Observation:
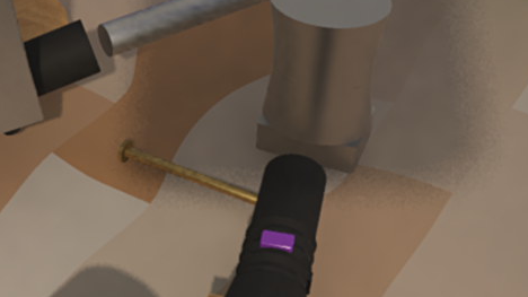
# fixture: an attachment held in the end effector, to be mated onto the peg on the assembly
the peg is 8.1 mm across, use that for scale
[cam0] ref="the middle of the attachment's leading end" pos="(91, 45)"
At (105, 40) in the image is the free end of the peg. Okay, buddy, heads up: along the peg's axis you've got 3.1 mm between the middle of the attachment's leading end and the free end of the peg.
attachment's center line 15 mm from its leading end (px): (32, 69)
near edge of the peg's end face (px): (110, 38)
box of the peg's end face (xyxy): [97, 24, 113, 57]
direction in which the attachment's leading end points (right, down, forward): [0.93, -0.36, -0.07]
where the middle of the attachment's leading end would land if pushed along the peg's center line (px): (102, 41)

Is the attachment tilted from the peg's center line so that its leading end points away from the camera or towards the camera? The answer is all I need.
towards

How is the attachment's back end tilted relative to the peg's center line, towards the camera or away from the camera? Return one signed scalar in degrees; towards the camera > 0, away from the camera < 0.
-18

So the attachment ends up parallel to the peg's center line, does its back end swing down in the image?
no

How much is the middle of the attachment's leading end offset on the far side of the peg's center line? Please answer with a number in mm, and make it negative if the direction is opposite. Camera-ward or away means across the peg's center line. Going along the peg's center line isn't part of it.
1.7
